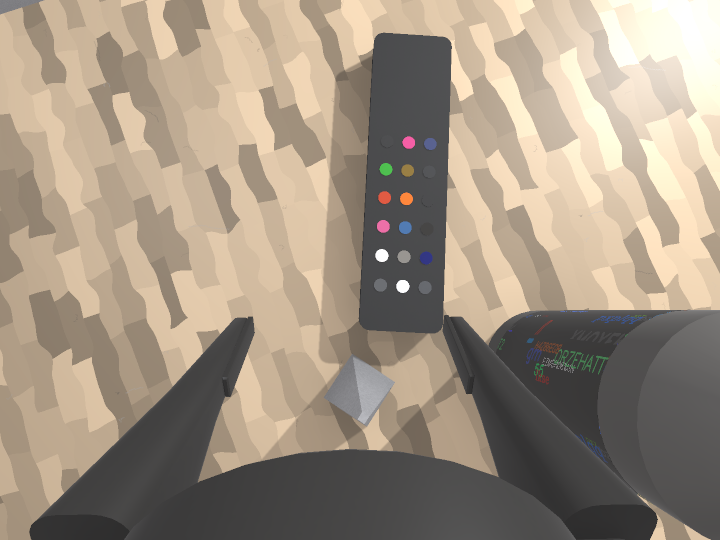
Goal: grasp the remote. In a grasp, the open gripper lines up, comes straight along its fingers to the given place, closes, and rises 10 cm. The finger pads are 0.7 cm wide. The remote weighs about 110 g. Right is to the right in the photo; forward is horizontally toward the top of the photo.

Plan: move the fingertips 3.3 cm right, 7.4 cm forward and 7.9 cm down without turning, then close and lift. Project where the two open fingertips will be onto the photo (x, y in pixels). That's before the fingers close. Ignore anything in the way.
(350, 186) and (467, 186)

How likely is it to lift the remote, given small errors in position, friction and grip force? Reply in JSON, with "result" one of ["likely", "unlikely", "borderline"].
{"result": "likely"}

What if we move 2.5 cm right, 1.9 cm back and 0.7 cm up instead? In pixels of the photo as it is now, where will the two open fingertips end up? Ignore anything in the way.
(323, 382) and (522, 379)

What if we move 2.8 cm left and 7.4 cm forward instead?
(182, 118) and (363, 119)

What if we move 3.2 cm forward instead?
(256, 234) and (441, 234)

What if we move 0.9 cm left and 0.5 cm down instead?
(232, 323) and (416, 322)

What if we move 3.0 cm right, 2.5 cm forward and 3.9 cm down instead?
(342, 265) and (488, 265)

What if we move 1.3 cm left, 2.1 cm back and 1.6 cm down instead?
(227, 378) and (400, 376)

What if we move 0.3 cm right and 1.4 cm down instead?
(271, 323) and (443, 322)

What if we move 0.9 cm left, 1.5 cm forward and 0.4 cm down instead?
(232, 283) and (415, 282)
